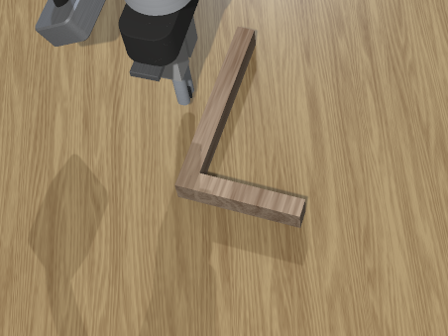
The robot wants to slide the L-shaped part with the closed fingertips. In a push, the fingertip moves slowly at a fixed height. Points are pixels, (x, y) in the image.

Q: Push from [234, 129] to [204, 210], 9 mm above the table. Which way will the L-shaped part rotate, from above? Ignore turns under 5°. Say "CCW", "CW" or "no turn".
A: no turn
